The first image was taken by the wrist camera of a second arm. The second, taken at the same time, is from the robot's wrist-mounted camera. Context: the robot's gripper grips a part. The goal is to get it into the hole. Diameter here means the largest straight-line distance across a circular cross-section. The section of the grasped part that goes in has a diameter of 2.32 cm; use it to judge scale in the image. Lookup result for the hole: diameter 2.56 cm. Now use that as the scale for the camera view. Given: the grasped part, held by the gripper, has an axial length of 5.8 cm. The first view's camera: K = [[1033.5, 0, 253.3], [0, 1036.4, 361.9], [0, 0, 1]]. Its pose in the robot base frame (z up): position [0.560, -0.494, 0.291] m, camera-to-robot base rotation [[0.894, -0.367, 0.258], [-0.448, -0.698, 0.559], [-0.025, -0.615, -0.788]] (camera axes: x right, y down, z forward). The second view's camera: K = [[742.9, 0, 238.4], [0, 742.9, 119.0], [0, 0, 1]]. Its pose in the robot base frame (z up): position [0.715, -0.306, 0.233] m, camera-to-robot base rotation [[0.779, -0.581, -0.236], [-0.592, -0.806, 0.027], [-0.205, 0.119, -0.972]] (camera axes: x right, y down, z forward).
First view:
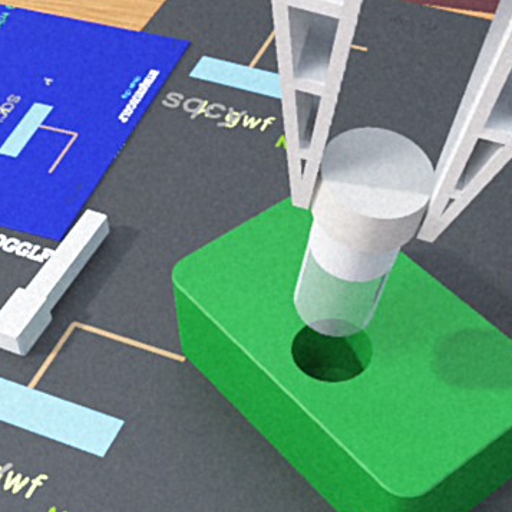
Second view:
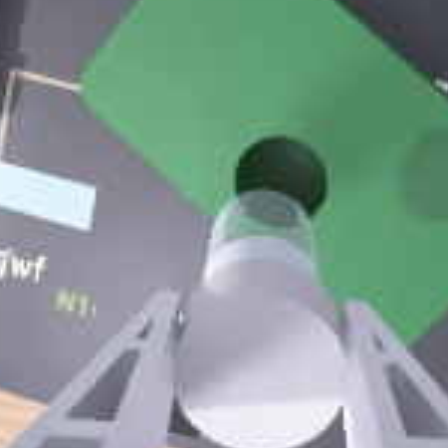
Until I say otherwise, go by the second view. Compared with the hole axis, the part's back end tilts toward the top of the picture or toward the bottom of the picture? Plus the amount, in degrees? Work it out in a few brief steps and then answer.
Leading end at [262, 235]
50 mm back along its center line: [259, 349]
If it were straight, that would be at [211, 316]
The difference has a component of 31.8 px toward the bottom of the picture
At about 5.71 px/mm, that's 31.8 / 5.71 = 5.6 mm
Its back end leans asin(5.6 / 50) = 6° that way, so its leading end points toward the top of the picture
=> 6° down

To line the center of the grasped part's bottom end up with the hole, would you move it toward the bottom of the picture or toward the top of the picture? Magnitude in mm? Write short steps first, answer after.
Leading end at [262, 235], hole at [280, 182]
Gap along the axis ≈ 29.3 mm
Pushed straight in, it lands at [281, 206]
Its miss has a component of 23.6 px toward the bottom of the picture
Scale that way ≈ 3.62 px/mm
Offset = 23.6 / 3.62 = 6.5 mm
=> 6.5 mm up
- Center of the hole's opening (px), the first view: [331, 349]
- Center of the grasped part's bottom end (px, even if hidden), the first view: [333, 303]
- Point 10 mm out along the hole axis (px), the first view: [333, 329]
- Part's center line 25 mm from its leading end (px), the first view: [350, 252]
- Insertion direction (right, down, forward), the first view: [0.03, 0.61, 0.79]
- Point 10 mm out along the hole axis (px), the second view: [274, 190]
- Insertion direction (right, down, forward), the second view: [0.21, -0.12, 0.97]
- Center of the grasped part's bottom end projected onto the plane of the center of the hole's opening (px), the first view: [330, 366]

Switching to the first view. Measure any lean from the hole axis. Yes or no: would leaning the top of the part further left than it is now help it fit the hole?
yes

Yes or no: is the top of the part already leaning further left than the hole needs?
no
